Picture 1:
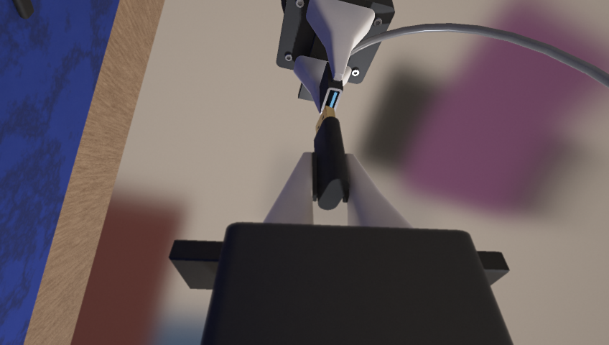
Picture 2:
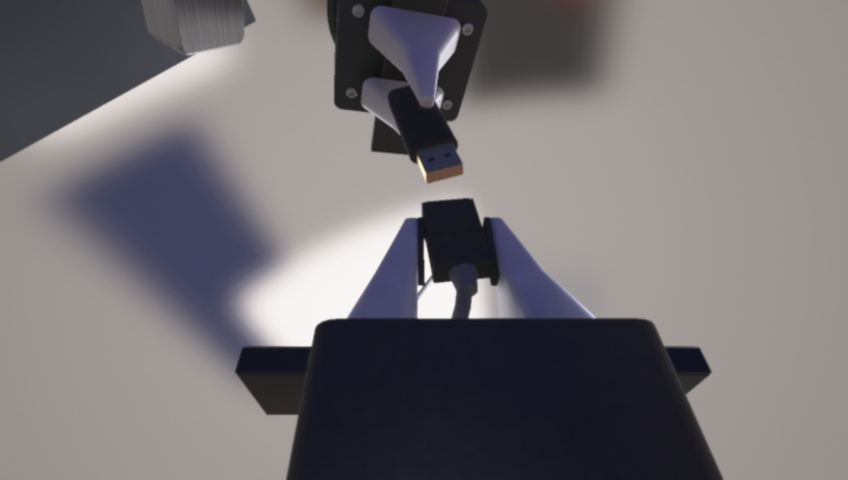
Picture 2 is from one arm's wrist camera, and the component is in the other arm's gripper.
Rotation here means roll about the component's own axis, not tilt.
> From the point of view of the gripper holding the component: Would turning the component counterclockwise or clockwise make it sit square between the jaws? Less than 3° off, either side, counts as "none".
Counterclockwise
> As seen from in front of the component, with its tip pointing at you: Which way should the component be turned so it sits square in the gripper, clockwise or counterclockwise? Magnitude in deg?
Clockwise, 19°
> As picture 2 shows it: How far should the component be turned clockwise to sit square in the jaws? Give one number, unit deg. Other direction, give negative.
19
